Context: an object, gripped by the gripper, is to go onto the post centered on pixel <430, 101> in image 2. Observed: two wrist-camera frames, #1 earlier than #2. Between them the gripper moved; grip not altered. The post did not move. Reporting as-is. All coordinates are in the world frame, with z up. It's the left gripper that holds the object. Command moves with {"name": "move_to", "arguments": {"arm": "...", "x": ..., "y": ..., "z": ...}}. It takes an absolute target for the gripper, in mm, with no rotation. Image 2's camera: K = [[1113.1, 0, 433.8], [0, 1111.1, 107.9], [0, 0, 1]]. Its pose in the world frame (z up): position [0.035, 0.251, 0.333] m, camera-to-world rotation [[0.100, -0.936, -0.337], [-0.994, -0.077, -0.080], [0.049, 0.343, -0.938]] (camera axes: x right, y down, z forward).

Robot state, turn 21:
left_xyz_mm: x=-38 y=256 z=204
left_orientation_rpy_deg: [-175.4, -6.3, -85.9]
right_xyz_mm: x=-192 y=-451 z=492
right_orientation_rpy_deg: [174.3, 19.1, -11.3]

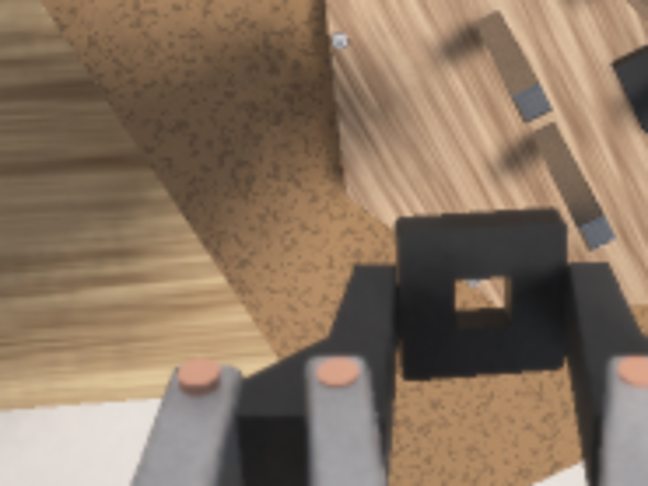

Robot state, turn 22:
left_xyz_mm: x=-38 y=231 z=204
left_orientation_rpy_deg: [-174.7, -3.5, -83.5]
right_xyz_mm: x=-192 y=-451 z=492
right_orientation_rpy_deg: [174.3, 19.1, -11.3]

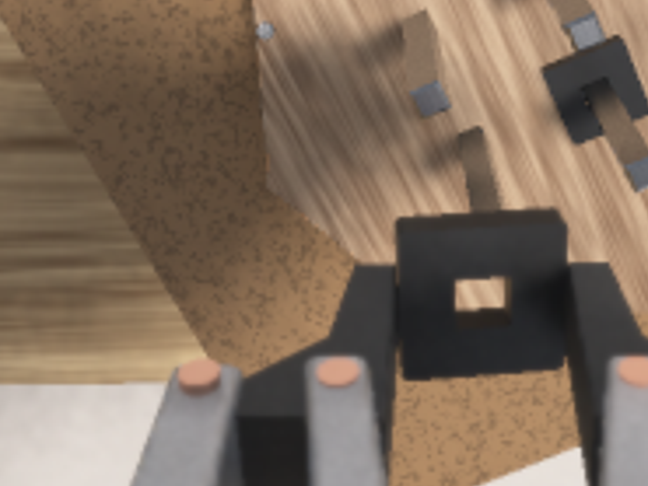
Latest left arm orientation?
[-174.7, -3.5, -83.5]

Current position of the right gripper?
x=-192 y=-451 z=492

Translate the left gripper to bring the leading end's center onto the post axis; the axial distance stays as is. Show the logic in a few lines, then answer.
Now at x=-38 y=231 z=204
Move by x=-3 y=3 z=0
x: -38 - 3 = -41
y: 231 + 3 = 234
z: 204 + 0 = 204
=> {"name": "move_to", "arguments": {"arm": "left", "x": -41, "y": 234, "z": 204}}

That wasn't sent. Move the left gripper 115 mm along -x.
{"name": "move_to", "arguments": {"arm": "left", "x": -153, "y": 231, "z": 204}}

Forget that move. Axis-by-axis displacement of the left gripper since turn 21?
x=0 y=-25 z=0
